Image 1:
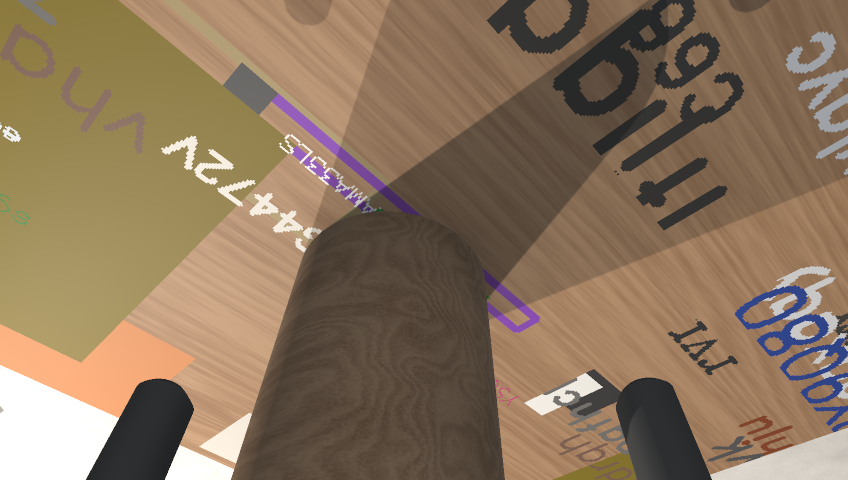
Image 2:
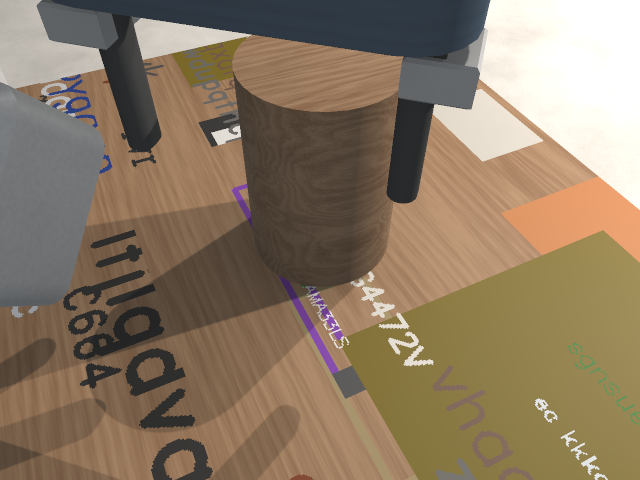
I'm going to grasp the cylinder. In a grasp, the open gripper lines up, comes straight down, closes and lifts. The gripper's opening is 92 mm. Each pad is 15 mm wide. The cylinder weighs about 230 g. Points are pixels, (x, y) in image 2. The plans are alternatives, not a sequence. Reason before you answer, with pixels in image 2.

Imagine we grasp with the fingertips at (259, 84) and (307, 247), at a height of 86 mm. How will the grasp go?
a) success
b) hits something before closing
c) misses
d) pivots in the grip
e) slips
Way in: a finger hits the cylinder at (248, 42).
Answer: b

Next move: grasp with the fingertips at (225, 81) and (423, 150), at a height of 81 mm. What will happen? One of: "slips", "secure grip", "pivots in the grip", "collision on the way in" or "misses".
Way in: clear.
The fingers overlap it by 19 mm from their tips.
Width at the pads: 67 mm
Once gripped, the pads press on it about 10° from head-on.
Weight: about 230 g
Center of mass: (321, 159), 9 mm horizontally from the middle of where it's gripped
The pads can hold that.
Answer: secure grip
